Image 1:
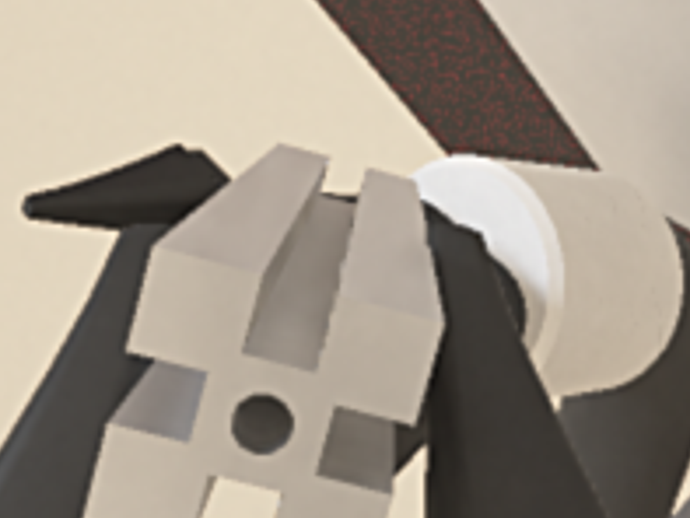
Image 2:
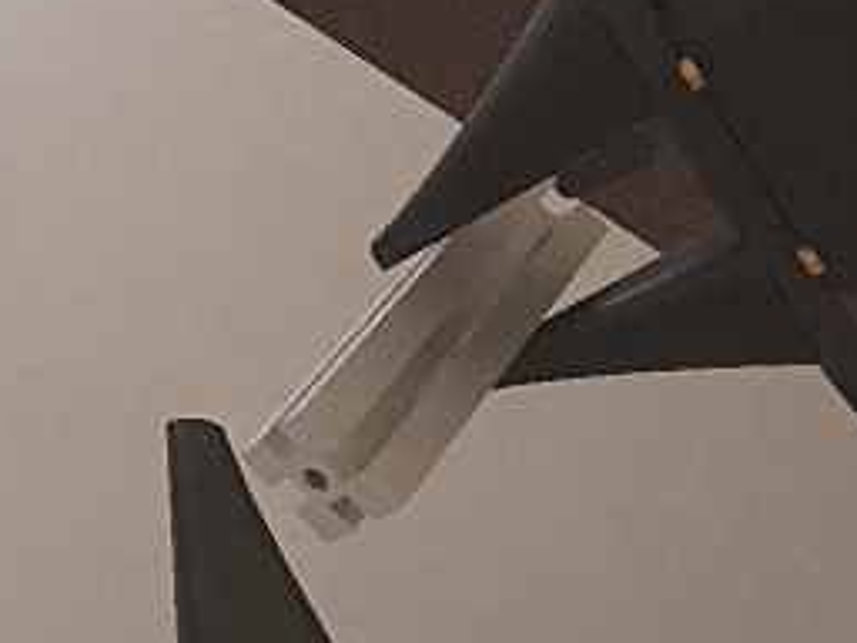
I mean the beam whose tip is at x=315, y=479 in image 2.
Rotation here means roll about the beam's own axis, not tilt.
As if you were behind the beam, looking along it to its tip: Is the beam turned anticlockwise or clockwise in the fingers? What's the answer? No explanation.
Clockwise

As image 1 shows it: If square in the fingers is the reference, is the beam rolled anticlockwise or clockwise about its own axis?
Clockwise

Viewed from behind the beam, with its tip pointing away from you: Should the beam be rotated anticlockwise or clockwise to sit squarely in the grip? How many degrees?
Anticlockwise, 15.9 degrees

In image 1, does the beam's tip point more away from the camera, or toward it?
Away
